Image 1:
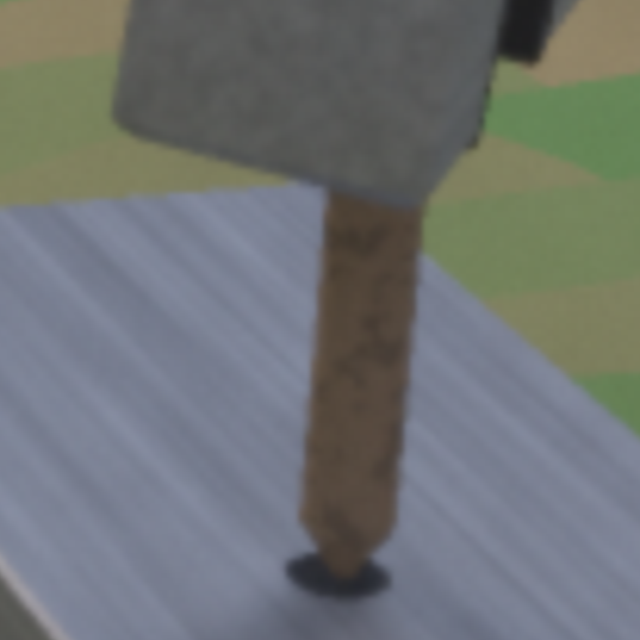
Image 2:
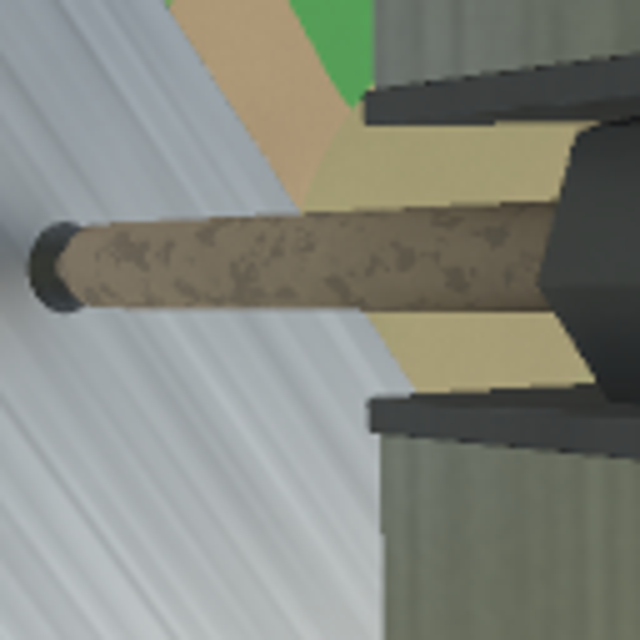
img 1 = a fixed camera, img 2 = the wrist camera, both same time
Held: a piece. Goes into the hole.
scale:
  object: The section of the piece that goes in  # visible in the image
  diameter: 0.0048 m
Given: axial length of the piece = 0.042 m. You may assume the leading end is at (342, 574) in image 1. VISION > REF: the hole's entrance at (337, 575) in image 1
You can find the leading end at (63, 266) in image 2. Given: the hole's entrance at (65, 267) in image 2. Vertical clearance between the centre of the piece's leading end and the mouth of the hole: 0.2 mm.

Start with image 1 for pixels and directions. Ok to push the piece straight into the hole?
Yes. It's lined up and straight, so guide it straight in.
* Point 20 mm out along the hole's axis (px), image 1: (370, 203)
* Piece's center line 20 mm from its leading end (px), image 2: (349, 260)
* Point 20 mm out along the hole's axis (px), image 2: (350, 262)
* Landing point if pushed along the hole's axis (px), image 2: (61, 266)
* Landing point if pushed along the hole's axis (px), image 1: (342, 576)
